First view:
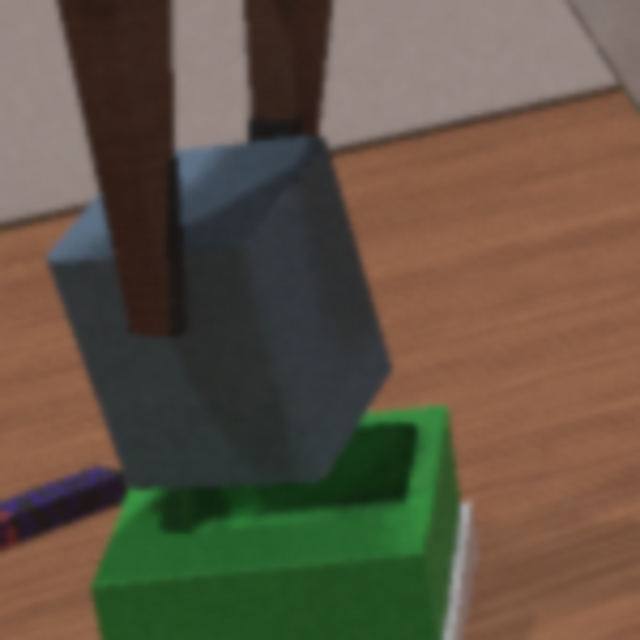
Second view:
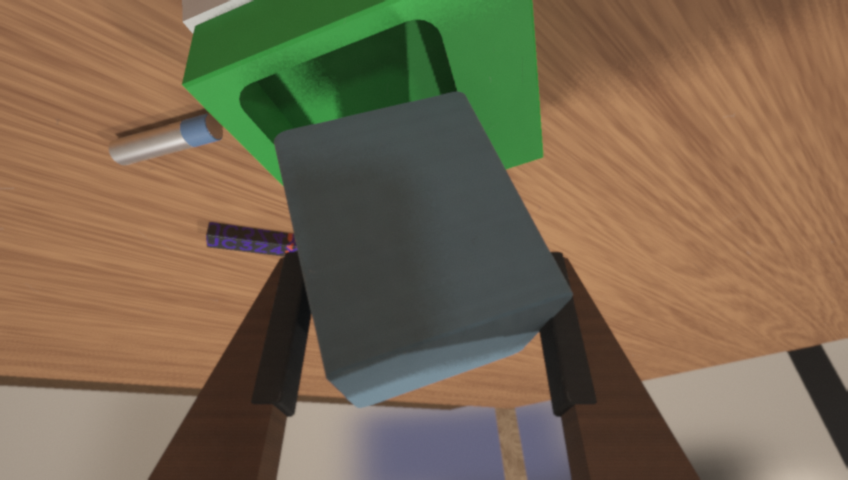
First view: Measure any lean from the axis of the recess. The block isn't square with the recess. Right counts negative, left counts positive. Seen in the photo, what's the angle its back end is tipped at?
8°
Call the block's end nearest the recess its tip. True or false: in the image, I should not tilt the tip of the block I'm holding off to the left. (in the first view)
False
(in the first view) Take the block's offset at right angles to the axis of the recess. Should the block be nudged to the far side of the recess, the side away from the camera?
No
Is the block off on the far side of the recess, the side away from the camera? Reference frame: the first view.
Yes
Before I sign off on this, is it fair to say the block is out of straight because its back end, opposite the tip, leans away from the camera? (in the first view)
No
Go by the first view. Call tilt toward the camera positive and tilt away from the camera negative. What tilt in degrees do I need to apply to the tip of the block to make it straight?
+7°
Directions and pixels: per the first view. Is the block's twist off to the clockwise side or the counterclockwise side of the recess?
clockwise
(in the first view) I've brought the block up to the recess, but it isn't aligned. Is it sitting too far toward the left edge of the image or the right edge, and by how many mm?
The left edge, 4.9 mm
